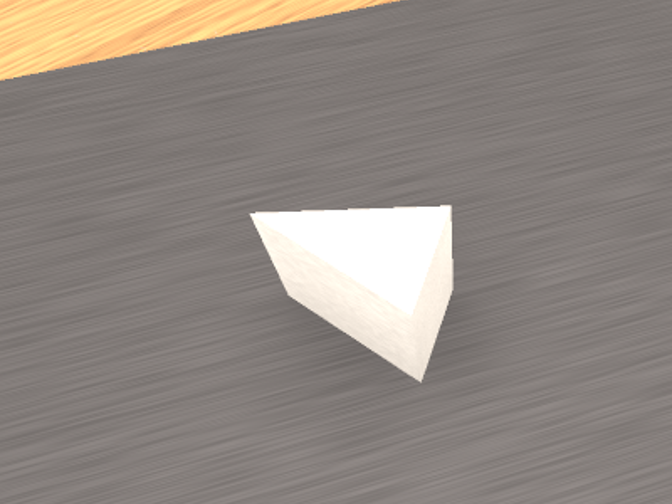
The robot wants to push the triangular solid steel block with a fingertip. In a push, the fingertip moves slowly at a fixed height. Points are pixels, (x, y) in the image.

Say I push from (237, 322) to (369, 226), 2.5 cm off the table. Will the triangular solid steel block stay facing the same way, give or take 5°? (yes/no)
no
